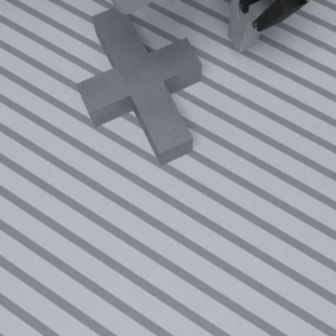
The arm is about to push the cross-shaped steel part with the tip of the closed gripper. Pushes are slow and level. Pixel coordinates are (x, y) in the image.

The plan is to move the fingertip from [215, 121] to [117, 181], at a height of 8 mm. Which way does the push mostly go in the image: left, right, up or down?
left

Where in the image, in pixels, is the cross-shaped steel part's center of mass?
[140, 82]

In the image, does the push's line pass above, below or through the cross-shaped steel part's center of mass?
Below it

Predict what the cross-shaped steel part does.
It slides, and turns clockwise by about 45° (seen from above).
